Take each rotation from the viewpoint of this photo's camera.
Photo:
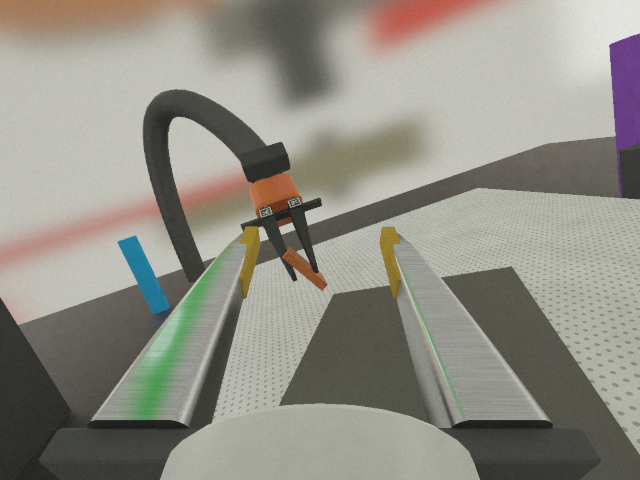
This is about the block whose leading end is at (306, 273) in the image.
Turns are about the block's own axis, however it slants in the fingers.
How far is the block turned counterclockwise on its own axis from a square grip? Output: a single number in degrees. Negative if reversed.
30
